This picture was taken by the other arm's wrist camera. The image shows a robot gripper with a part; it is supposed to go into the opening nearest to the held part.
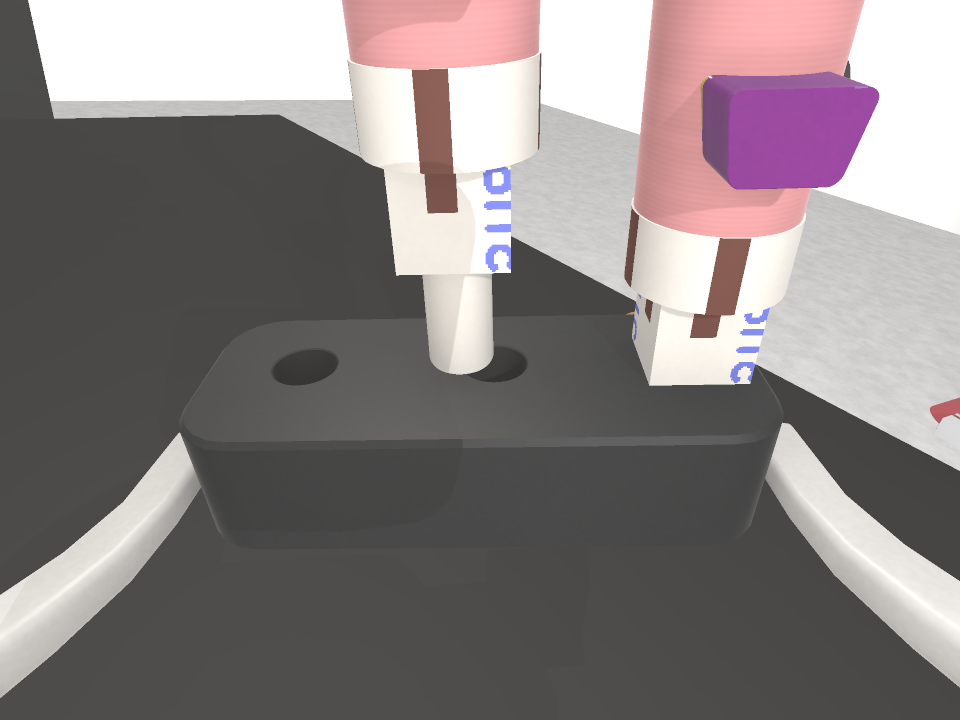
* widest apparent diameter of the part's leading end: 60 px
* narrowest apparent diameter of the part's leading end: 33 px
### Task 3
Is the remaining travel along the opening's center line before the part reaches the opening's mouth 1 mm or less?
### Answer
no
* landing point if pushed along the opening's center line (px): [462, 372]
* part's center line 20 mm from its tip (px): [454, 221]
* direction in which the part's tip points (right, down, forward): [0.03, 0.83, 0.55]
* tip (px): [461, 357]
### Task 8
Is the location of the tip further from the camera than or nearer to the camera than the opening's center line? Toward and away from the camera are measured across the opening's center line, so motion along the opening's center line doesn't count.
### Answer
nearer
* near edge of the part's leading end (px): [461, 374]
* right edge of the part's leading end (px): [491, 355]
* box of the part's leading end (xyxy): [431, 341, 491, 374]
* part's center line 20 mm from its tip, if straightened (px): [454, 221]
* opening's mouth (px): [494, 362]
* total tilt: 0 deg
